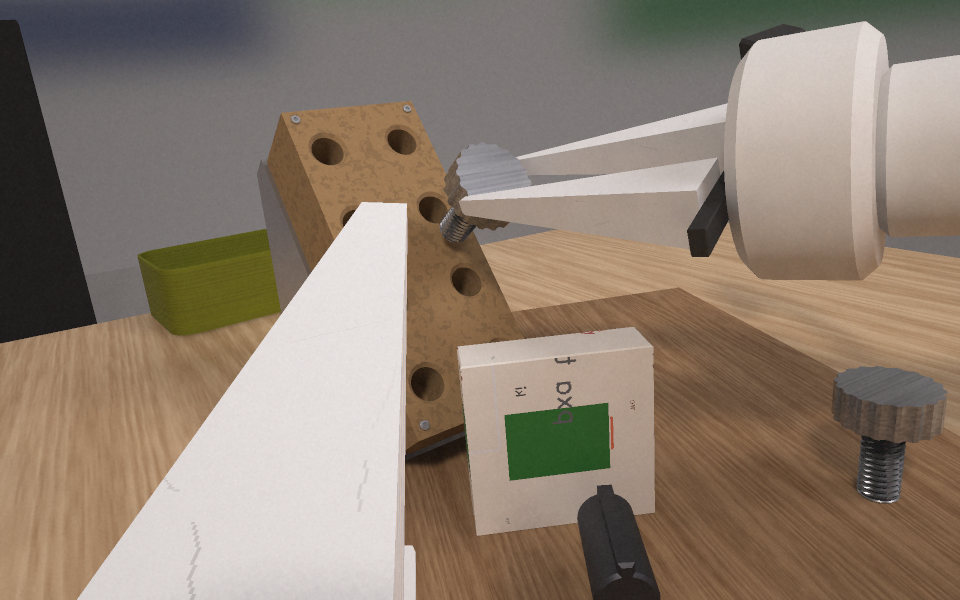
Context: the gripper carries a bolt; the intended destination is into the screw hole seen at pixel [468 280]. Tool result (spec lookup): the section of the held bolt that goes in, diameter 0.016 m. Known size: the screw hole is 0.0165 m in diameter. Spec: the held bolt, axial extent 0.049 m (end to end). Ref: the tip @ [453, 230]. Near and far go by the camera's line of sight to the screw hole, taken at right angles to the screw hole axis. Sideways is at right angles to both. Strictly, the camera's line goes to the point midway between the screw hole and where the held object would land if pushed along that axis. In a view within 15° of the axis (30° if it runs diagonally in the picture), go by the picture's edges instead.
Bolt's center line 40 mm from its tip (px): [486, 188]
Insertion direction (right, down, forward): [-0.42, 0.41, 0.81]
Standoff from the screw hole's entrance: 6 mm
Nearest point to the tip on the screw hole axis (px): [473, 274]
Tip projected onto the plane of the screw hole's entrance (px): [448, 236]

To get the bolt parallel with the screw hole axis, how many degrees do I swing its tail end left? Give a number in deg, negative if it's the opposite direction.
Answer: 0

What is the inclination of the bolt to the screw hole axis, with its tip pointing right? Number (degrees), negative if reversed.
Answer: 0

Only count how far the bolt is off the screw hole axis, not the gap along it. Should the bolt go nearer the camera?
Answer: Yes

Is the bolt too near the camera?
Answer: No
